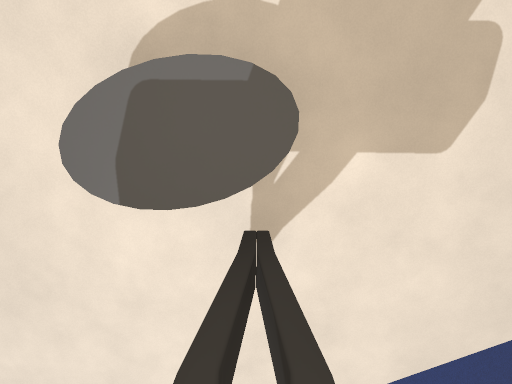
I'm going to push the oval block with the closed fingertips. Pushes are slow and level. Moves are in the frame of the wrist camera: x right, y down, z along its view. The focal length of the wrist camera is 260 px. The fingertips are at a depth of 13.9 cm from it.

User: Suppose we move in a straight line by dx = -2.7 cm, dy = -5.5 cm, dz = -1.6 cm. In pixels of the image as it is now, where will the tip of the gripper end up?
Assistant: (198, 140)

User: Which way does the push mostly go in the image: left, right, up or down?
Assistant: up

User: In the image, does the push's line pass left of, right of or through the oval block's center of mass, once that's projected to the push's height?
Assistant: Through it

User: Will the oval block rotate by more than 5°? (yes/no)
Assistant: no
